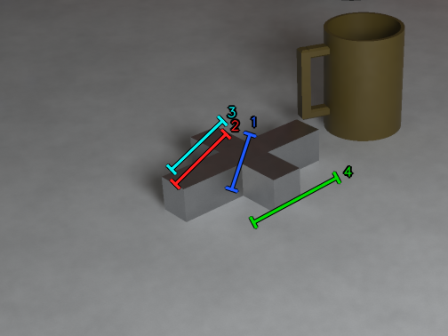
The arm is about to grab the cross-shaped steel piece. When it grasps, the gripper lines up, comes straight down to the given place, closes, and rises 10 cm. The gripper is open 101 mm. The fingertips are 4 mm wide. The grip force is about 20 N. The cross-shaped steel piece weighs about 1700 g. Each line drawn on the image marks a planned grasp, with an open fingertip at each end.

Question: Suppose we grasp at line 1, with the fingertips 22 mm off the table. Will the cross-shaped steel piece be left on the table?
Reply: No.
